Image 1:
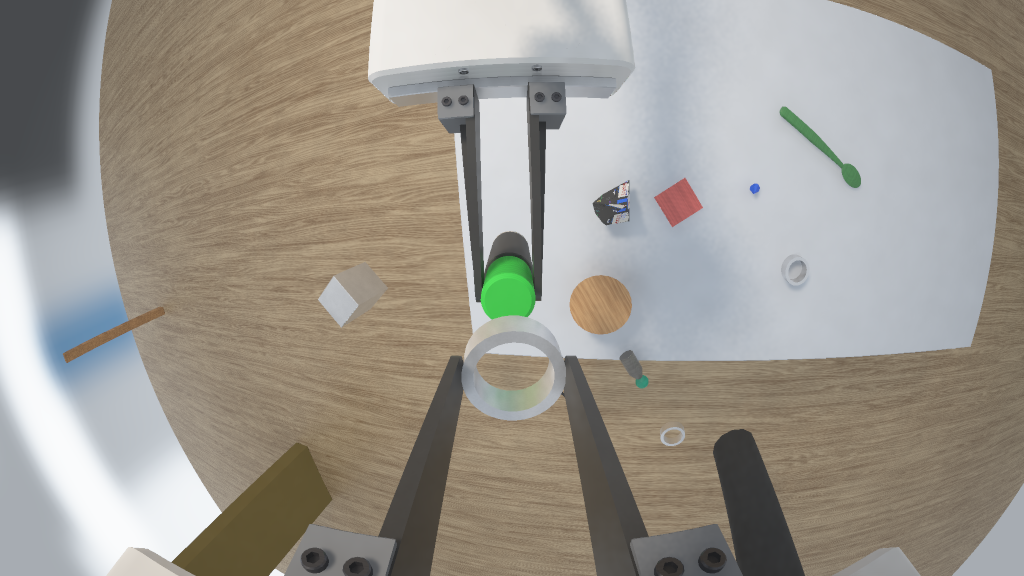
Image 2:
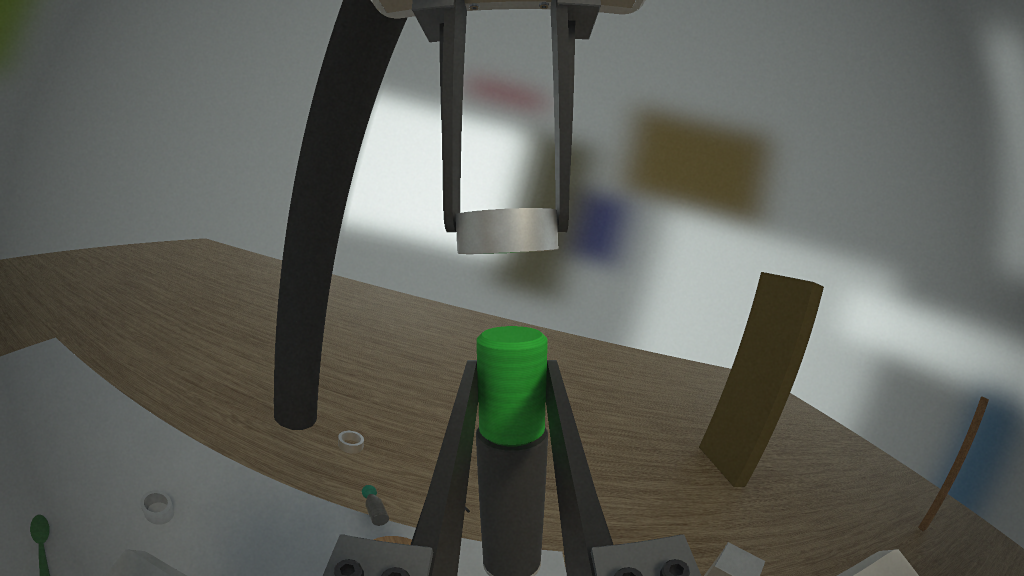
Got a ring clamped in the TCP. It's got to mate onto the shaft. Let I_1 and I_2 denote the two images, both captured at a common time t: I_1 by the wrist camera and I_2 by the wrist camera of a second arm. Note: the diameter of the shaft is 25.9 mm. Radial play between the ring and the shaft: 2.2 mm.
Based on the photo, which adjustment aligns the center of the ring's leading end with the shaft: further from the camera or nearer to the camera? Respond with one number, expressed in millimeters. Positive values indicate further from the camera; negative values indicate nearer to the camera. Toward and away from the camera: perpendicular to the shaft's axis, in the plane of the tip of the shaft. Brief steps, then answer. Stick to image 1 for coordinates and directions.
Image 1: leading end at (512, 359), shaft at (508, 300)
Image 2: leading end at (507, 250), shaft at (512, 333)
Let g be the gap along the axis, d the offset away from image 1's camera, and s the offset to the right in image 1
s ≈ 2.5 mm
In image 1 it looks 24.0 mm out along the axis: 0.33 g + 0.94 d - 0.02 s = 24.0
In image 2 it looks 32.1 mm out along the axis: 0.96 g + 0.27 d + 0.01 s = 32.1
Solving: g = 29.1 mm, d = 15.4 mm
Answer: -15.4
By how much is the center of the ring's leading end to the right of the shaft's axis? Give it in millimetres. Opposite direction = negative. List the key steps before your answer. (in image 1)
Leading end at (512, 359), shaft at (508, 300)
Gap along the axis ≈ 29.0 mm
Pushed straight on, it lands at (512, 331)
Its miss has a component of 5.2 px to the right
Scale that way ≈ 2.12 px/mm
Offset = 5.2 / 2.12 = 2.5 mm
Answer: 2.5
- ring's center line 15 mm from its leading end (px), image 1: (514, 378)
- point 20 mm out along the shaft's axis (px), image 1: (507, 316)
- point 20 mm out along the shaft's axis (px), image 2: (512, 278)
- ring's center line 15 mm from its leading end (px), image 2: (506, 212)
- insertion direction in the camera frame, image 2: [0.00, 0.99, 0.15]
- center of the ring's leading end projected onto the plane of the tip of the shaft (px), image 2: (507, 323)
